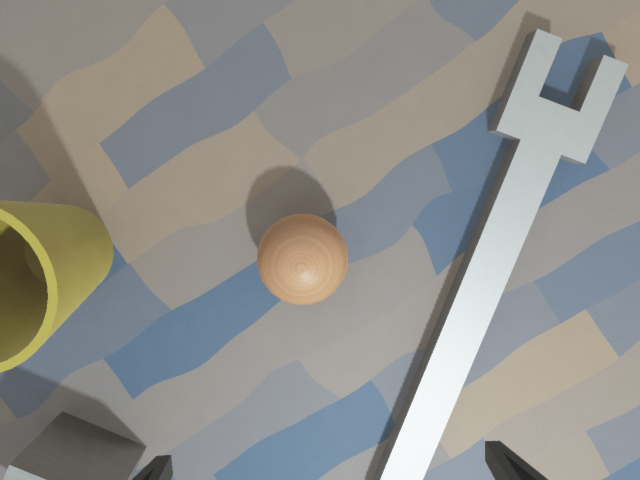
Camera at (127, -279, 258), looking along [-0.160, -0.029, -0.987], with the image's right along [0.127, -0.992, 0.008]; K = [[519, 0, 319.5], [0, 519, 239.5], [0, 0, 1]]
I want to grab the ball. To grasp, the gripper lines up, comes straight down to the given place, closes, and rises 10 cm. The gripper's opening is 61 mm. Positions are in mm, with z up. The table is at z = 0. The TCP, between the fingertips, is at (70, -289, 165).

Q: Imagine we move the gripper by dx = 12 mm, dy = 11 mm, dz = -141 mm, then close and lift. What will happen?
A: It's held firmly, and lifts cleanly.

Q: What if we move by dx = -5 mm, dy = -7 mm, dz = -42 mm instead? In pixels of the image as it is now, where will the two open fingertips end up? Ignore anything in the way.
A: (237, 393) and (458, 384)

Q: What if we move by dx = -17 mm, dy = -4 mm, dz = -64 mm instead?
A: (233, 396) and (422, 387)
